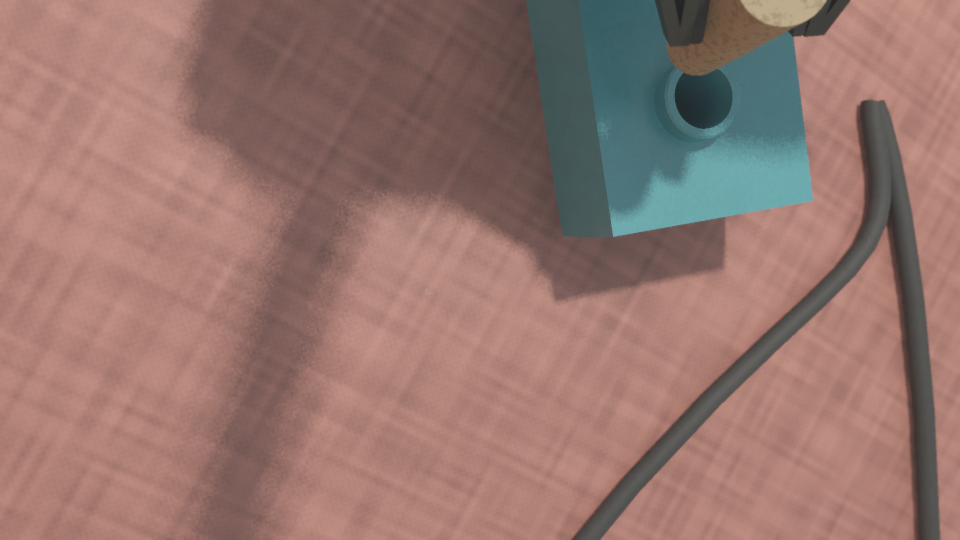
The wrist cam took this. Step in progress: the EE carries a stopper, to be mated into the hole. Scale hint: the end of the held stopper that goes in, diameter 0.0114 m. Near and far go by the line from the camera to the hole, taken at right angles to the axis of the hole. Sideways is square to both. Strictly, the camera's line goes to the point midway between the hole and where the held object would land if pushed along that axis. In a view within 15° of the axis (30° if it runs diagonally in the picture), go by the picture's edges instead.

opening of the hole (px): [703, 96]
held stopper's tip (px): [697, 44]
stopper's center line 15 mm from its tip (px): [739, 11]
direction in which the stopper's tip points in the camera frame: [-0.03, -0.06, 1.00]
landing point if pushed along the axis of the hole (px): [665, 62]
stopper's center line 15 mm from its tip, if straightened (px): [755, 10]
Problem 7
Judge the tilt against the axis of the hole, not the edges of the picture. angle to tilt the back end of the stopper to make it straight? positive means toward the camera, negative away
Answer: -8.5°
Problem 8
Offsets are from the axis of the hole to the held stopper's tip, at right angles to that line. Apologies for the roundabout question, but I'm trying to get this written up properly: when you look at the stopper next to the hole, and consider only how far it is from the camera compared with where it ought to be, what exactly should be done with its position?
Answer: Move it farther from the camera
